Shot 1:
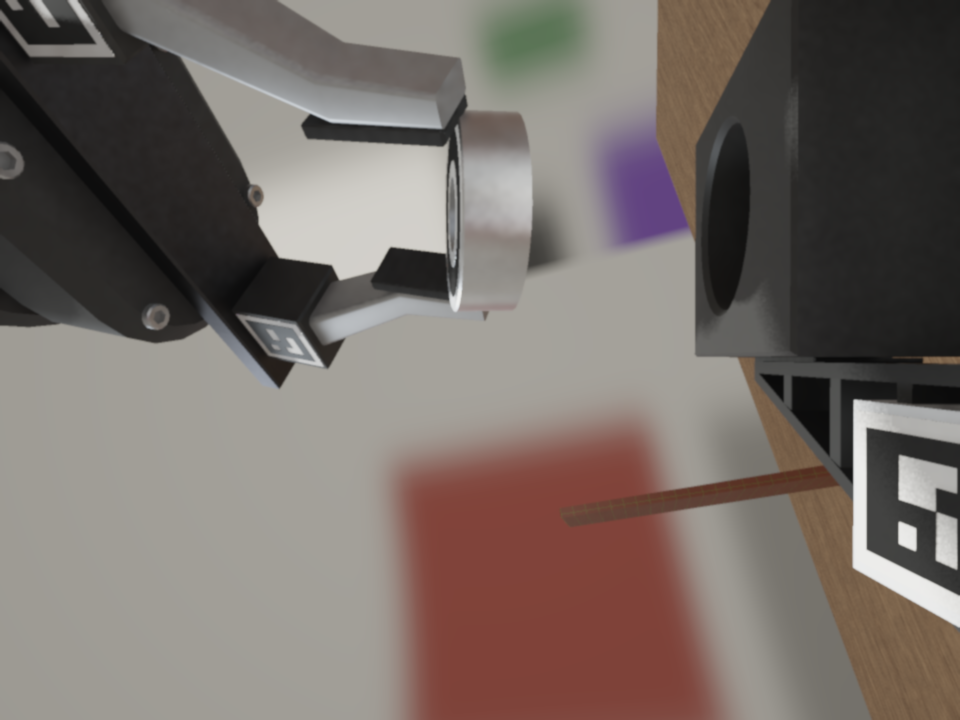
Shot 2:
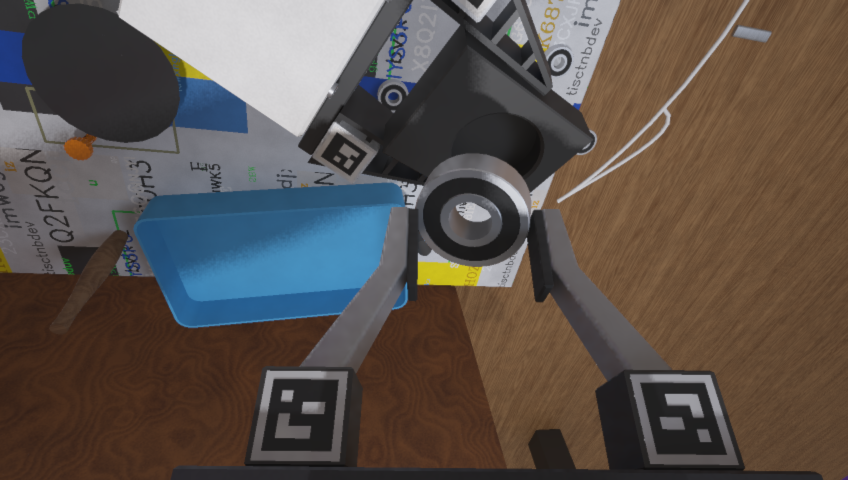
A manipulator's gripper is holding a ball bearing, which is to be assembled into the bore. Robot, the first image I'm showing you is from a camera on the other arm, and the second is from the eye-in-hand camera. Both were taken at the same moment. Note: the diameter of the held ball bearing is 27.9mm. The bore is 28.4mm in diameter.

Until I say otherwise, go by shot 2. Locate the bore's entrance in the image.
(495, 154)

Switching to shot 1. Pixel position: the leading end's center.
(510, 215)

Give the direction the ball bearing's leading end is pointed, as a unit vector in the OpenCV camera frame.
[0.99, -0.02, 0.13]

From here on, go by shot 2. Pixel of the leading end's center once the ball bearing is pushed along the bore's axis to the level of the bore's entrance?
(467, 132)

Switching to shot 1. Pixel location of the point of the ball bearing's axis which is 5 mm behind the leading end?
(476, 215)

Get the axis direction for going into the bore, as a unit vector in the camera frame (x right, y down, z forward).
[0.98, 0.01, -0.20]

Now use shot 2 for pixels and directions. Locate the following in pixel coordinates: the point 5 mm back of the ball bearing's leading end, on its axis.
(472, 214)

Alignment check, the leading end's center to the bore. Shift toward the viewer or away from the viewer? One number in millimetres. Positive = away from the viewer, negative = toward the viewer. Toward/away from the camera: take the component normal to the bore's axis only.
10.3

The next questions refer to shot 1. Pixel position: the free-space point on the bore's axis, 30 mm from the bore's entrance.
(531, 228)

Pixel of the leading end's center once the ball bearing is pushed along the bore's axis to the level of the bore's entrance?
(745, 204)

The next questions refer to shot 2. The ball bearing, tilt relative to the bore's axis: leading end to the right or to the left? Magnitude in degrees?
Right, 11°

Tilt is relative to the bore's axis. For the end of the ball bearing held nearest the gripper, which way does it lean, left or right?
left

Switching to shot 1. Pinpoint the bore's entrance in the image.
(721, 220)

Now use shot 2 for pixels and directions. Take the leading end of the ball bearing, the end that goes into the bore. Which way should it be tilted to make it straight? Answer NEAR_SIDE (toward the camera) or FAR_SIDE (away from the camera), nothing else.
NEAR_SIDE

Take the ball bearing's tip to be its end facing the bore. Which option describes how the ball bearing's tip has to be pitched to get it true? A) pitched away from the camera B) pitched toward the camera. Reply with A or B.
B

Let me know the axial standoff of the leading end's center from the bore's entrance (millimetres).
31.8 mm

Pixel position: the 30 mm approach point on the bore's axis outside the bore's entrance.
(508, 221)

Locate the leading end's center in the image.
(475, 204)

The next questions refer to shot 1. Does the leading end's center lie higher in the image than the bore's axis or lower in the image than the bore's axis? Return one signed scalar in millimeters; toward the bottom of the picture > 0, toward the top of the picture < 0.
-2.1
